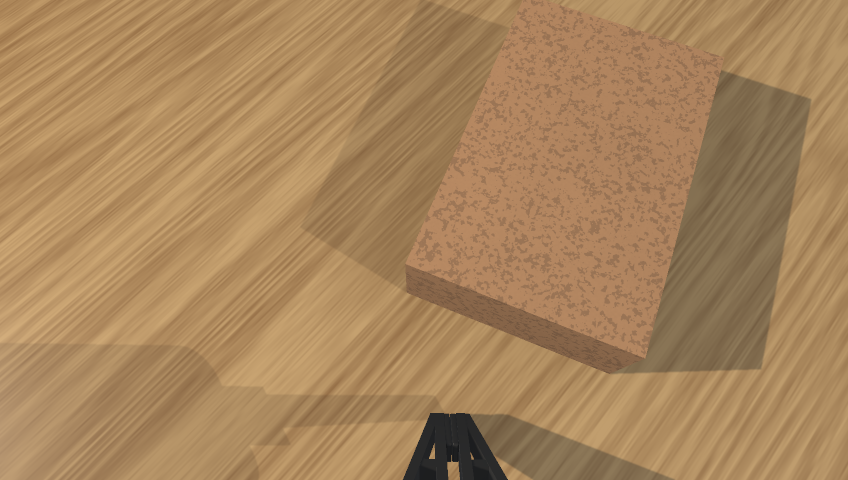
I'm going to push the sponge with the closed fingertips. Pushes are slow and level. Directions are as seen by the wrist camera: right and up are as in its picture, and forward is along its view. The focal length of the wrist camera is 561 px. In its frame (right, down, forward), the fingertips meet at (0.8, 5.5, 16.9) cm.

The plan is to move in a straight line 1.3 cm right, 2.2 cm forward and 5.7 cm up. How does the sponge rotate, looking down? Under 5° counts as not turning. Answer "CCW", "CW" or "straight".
CW
